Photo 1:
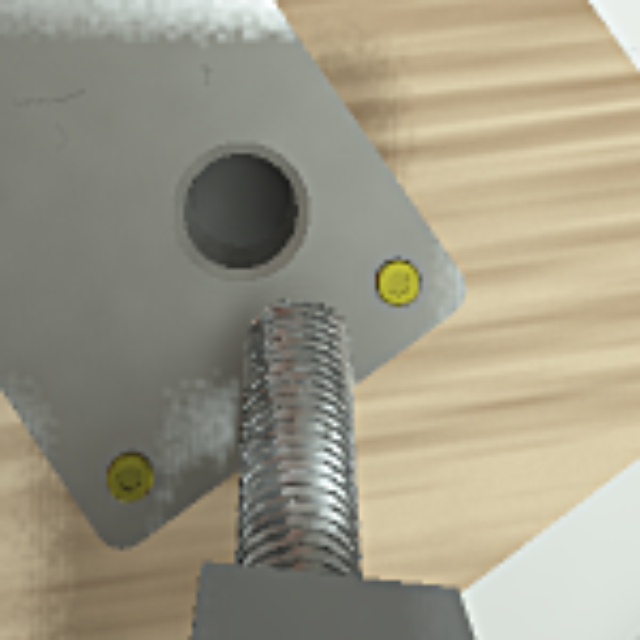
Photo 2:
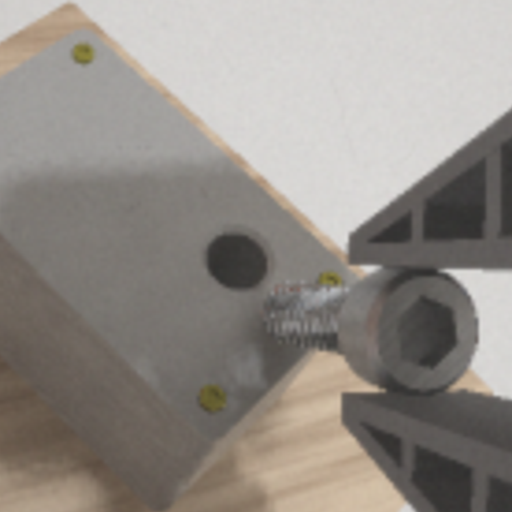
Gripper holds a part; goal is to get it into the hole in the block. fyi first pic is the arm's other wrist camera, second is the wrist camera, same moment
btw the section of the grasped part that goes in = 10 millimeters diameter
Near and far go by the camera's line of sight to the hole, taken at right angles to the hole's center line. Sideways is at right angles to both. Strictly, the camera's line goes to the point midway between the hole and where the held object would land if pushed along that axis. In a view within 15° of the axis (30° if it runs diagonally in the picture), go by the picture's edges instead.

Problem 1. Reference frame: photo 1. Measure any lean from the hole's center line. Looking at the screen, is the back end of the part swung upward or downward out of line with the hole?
downward
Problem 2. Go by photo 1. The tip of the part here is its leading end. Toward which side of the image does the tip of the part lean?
Right
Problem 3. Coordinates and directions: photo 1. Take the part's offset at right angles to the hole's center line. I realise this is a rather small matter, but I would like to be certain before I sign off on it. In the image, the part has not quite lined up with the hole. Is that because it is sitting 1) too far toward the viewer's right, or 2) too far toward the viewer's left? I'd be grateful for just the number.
1
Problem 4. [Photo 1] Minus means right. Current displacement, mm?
-5 mm
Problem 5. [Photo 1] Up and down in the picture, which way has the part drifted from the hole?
Down
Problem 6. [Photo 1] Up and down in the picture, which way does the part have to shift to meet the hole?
Up
